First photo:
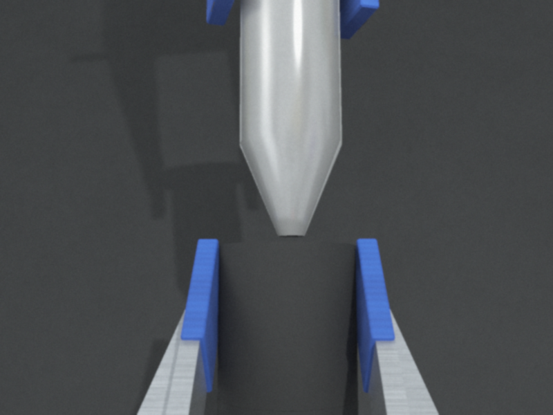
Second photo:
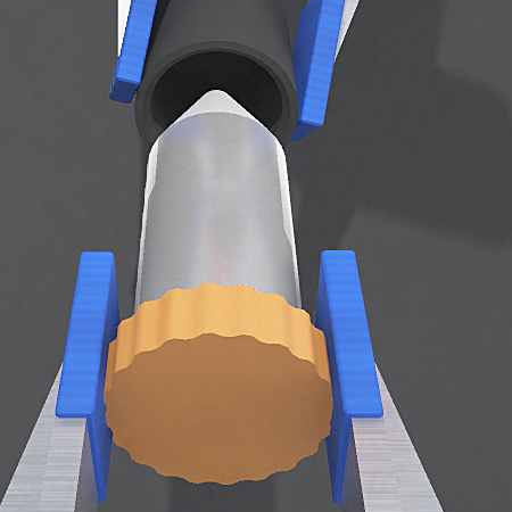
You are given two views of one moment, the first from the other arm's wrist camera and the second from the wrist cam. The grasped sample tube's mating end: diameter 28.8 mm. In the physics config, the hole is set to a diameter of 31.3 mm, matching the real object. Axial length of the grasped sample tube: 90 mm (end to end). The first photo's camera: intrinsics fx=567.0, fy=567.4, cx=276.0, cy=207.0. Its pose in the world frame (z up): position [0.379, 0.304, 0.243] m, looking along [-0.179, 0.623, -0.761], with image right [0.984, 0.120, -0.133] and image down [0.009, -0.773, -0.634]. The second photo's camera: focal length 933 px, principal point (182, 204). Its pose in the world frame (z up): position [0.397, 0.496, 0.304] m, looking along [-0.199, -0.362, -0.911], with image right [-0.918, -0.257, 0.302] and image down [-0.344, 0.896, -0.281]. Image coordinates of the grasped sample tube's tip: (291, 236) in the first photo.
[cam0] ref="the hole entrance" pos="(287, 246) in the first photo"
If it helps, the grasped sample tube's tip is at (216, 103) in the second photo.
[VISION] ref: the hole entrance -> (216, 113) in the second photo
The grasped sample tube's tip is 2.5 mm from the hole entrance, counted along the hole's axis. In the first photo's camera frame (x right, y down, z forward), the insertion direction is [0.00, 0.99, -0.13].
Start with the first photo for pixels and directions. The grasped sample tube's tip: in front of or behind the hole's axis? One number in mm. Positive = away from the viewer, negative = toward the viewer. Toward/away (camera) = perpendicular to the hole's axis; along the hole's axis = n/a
-4.2

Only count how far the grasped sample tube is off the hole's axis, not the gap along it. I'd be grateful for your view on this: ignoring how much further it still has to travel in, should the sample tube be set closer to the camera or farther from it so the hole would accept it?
farther

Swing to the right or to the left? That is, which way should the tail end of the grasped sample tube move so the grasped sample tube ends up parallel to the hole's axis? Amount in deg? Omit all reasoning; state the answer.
0°
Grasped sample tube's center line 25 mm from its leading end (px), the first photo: (290, 147)
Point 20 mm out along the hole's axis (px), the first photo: (287, 176)
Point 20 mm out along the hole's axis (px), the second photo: (216, 163)
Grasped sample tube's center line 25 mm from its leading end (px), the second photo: (216, 167)
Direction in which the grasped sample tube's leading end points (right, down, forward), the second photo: [0.02, -0.62, 0.78]
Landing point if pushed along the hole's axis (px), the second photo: (216, 97)
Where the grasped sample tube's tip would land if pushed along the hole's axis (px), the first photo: (291, 245)

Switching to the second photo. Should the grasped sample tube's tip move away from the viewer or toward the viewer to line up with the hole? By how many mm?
4.4 mm away

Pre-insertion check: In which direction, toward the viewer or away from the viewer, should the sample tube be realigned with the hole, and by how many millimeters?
Away from the viewer, 4.4 mm
